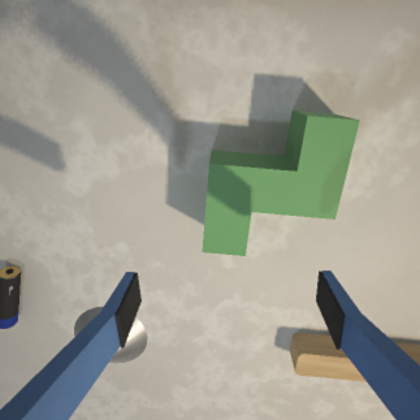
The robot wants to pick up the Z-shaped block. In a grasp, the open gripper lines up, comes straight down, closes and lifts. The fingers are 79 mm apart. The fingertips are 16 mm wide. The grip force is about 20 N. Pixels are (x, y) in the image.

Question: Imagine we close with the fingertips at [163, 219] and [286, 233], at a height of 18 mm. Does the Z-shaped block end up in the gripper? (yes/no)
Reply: yes
